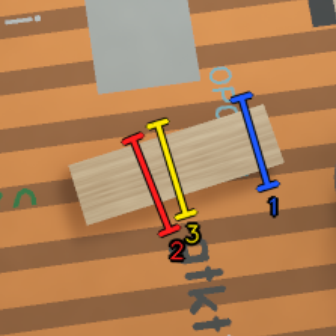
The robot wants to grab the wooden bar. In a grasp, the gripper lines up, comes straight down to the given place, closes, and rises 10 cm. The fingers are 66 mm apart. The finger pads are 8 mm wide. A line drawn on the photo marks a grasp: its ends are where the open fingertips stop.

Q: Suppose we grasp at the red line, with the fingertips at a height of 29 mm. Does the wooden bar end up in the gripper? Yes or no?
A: No
